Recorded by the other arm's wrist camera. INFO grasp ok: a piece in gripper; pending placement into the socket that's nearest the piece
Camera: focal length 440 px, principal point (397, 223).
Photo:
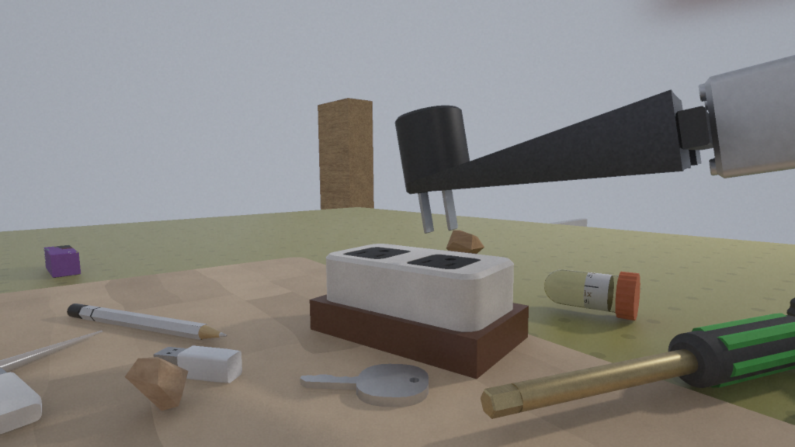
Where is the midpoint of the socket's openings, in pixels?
(443, 261)

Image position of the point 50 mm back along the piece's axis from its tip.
(429, 121)

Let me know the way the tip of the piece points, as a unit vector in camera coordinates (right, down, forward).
[0.16, 0.99, 0.04]

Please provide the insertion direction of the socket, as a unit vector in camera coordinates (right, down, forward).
[0.01, 0.99, 0.11]

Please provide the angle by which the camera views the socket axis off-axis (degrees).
79°

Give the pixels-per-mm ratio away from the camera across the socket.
0.4

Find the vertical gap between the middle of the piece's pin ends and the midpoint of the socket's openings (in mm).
14.9 mm

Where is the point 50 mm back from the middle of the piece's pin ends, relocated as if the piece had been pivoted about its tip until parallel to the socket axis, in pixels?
(447, 119)

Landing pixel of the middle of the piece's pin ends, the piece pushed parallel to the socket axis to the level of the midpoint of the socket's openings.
(446, 261)

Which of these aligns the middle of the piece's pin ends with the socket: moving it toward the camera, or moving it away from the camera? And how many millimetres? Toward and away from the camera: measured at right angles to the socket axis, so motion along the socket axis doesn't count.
Can't tell exactly from this view: somewhere between 5.0 mm toward and 5.0 mm away. A closer look or another angle would help.

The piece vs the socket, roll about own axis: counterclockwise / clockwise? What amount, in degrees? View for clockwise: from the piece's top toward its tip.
0°

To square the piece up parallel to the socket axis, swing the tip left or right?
left

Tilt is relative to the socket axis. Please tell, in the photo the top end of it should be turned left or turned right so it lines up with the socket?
right

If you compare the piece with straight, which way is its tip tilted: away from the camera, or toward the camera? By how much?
Toward the camera, 3 degrees
